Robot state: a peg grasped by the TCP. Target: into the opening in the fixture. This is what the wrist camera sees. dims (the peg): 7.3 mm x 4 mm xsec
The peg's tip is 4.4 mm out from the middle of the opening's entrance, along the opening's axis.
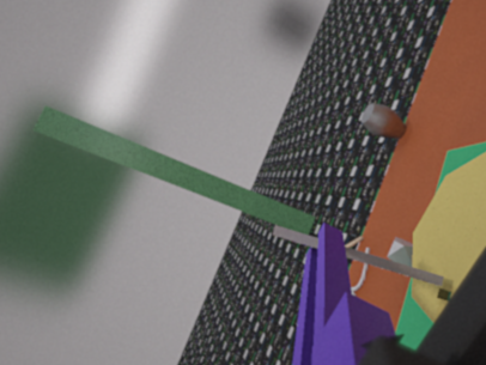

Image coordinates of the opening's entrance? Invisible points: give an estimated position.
(444, 294)

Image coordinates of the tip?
(439, 280)

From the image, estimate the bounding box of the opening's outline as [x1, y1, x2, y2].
[436, 288, 452, 301]

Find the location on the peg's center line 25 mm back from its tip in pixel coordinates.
(383, 263)

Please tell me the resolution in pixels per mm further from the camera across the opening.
1.7

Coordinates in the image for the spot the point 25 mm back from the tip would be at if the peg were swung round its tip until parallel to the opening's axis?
(392, 262)

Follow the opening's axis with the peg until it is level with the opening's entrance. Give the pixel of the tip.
(447, 283)

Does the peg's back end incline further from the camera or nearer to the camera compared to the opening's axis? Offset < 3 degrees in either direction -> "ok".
Further

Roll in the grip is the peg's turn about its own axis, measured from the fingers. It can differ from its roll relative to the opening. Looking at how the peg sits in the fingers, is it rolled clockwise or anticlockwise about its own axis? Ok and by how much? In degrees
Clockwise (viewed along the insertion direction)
22 degrees anticlockwise
